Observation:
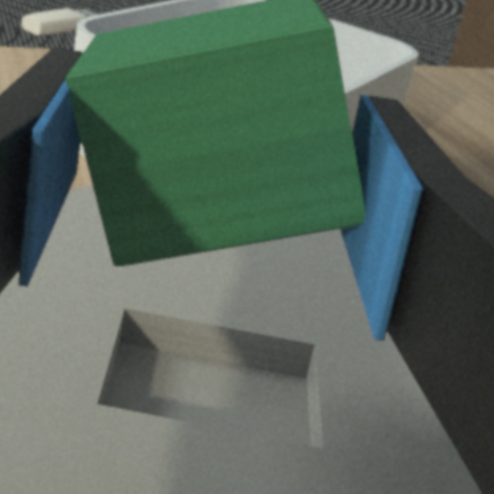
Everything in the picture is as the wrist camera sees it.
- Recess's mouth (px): (214, 371)
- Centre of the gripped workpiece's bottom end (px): (237, 211)
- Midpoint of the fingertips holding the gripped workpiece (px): (215, 134)
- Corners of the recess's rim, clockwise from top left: (124, 308), (314, 344), (323, 448), (96, 404)
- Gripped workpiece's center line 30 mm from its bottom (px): (198, 29)
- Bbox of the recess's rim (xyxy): [96, 308, 323, 448]
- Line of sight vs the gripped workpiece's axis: 65°
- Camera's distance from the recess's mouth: 15.2 cm
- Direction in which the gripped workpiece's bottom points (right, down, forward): [0.21, 0.95, 0.24]
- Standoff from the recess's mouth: 3.70 cm
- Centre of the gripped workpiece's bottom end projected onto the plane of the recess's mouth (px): (201, 396)
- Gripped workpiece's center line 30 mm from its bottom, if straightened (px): (271, 32)

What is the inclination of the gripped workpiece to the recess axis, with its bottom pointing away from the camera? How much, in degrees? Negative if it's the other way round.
-2

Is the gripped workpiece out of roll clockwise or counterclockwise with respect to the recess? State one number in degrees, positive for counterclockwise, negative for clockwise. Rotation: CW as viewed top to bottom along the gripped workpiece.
4

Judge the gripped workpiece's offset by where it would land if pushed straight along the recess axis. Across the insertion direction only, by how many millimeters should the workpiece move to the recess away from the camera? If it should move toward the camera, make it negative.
+6.8 mm

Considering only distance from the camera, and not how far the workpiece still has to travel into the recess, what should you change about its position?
Move it farther from the camera

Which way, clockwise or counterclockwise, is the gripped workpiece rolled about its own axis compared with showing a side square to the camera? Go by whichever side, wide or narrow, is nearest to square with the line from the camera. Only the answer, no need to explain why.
Clockwise
